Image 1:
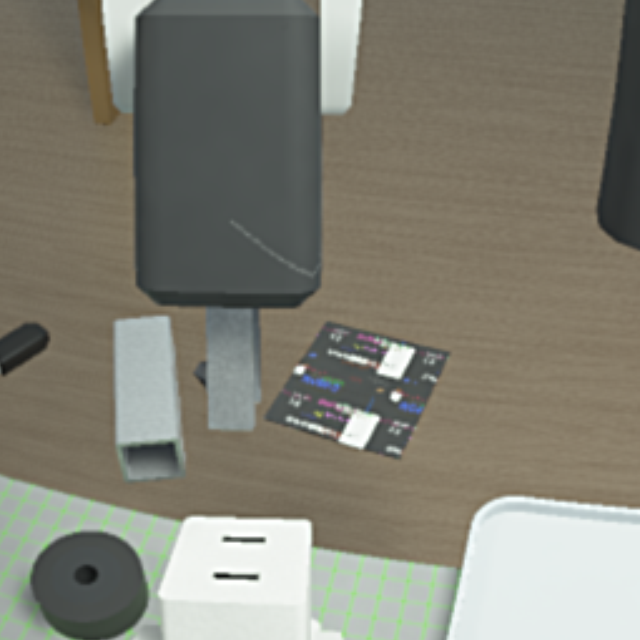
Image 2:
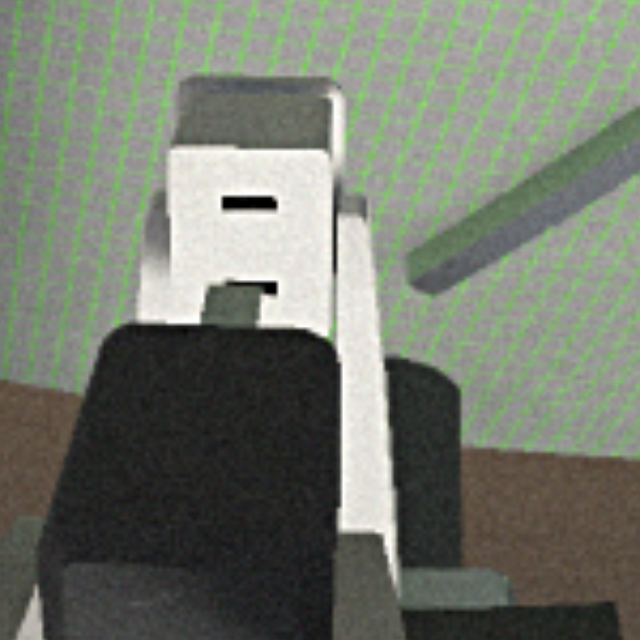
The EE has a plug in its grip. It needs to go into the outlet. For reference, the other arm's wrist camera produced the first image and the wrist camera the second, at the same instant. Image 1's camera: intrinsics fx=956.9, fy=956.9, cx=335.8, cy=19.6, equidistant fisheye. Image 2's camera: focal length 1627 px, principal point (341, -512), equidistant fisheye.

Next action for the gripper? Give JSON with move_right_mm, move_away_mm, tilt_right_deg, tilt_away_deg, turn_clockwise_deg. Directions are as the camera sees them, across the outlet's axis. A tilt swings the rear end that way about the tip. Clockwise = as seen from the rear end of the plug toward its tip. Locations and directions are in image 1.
{"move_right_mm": 0.0, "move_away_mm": 0.0, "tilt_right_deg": 0, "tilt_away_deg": 0, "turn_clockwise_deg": 0}

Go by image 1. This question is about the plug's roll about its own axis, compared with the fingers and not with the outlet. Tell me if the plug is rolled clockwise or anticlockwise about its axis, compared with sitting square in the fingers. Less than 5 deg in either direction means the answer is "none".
none
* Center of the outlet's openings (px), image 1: (240, 557)
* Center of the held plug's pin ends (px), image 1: (236, 414)
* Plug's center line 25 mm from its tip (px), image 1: (233, 249)
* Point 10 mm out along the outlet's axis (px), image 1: (238, 500)
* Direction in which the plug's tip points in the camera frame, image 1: [0.00, 1.00, -0.08]
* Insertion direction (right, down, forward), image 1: [0.00, 1.00, -0.08]
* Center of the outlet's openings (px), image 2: (249, 246)
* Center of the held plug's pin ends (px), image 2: (236, 334)
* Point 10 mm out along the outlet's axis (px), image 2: (244, 280)
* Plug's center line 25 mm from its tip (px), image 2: (218, 448)
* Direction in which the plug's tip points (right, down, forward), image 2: [0.02, 0.00, 1.00]
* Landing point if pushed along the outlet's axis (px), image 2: (249, 246)
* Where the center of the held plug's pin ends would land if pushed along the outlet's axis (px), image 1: (240, 557)

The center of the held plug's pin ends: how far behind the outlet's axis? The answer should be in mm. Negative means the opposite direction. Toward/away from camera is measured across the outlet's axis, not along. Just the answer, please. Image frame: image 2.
0.0

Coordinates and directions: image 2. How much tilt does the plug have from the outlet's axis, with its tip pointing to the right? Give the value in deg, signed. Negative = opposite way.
0
